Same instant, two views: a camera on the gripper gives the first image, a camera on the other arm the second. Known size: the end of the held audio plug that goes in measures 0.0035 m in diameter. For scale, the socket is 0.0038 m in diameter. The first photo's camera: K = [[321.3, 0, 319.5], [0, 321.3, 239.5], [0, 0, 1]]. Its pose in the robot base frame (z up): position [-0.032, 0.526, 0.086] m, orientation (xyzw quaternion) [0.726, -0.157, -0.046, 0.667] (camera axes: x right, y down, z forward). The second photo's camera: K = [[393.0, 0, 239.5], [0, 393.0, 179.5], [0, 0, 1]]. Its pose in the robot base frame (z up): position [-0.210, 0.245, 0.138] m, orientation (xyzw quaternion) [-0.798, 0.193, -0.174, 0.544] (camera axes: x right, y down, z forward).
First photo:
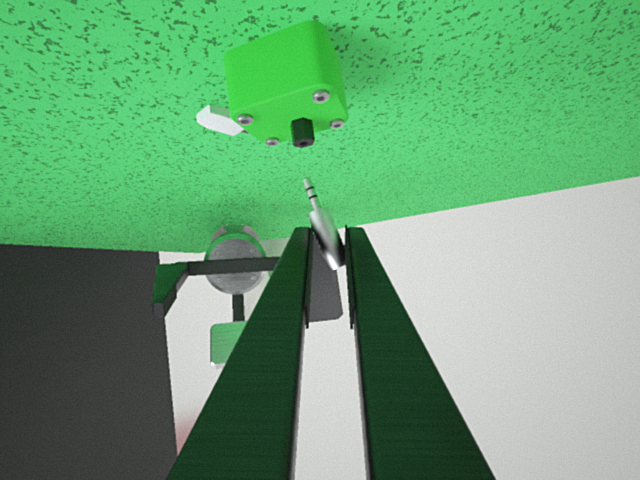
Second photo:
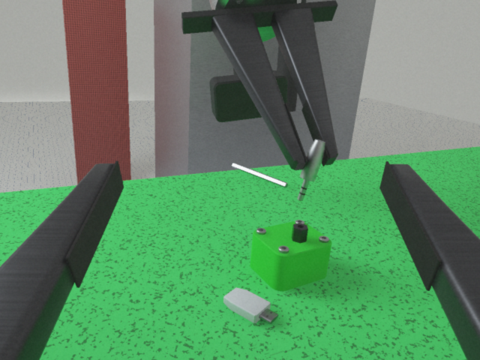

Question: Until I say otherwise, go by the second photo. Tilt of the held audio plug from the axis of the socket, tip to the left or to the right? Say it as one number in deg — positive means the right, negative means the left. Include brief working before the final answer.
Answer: Tip at (299, 200)
30 mm back along its center line: (316, 152)
If it were straight, that would be at (306, 151)
The difference has a component of 10.1 px to the right
At about 1.8 px/mm, that's 10.1 / 1.8 = 5.6 mm
Its tail end leans asin(5.6 / 30) = 11° that way, so its tip points to the left
So: -11

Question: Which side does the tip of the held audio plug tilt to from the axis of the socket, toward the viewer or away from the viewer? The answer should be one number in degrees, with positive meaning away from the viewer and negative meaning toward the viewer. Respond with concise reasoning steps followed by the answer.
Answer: If it were straight, the held audio plug would be seen about 68° from end-on
It's seen about 74° from end-on
Its tail end leans 74 - 68 = 6° away from the viewer, so its tip points toward the viewer
So: -6

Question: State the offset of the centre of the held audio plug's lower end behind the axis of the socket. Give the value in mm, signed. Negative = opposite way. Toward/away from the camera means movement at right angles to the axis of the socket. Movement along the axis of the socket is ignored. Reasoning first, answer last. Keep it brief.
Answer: The second photo: tip at (299, 200), socket at (300, 226)
The first photo: tip at (305, 178), socket at (303, 143)
Let g be the gap along the axis, d the offset away from the second photo's camera, and s the offset to the right in the second photo
s ≈ -2.4 mm
In the second photo it looks 15.0 mm out along the axis: 0.9 g + 0.44 d = 15.0
In the first photo it looks 13.0 mm out along the axis: 0.92 g - 0.35 d + 0.16 s = 13.0
Solving: g = 15.5 mm, d = 2.4 mm
So: 2.4

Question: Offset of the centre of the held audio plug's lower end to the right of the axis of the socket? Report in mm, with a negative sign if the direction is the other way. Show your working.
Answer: Tip at (299, 200), socket at (300, 226)
Gap along the axis ≈ 15.5 mm
Pushed straight in, it lands at (296, 224)
Its miss has a component of 4.1 px to the left
Scale that way ≈ 1.69 px/mm
Offset = 4.1 / 1.69 = 2.4 mm
So: -2.4
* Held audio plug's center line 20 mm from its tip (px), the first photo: (323, 225)
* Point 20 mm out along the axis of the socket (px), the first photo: (310, 191)
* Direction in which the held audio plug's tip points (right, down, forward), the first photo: [-0.35, -0.93, 0.11]
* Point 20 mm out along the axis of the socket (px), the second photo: (304, 195)
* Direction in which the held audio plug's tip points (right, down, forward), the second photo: [-0.27, 0.92, 0.28]
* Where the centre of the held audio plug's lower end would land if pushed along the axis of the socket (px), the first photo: (300, 140)

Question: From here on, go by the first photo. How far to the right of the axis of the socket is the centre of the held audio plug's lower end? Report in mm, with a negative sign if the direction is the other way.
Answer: -1.2

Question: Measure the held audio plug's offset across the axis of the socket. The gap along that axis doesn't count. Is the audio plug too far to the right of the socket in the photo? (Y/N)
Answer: N
